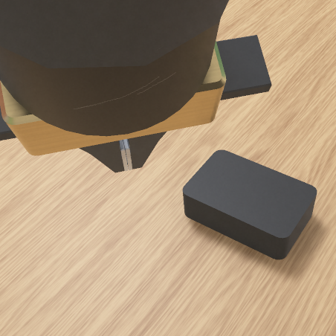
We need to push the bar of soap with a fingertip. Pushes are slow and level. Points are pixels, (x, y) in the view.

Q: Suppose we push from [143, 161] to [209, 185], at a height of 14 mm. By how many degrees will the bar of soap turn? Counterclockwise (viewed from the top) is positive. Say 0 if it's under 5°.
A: 0
